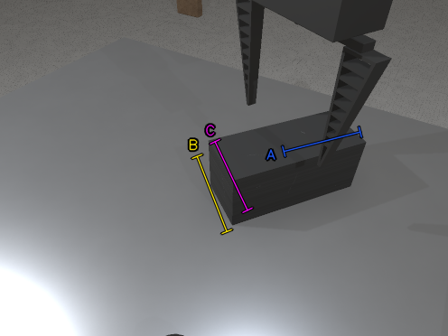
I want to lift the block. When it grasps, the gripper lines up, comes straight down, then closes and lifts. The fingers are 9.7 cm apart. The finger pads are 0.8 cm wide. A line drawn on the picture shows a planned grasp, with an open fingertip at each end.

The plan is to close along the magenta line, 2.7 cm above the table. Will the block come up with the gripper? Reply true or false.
true
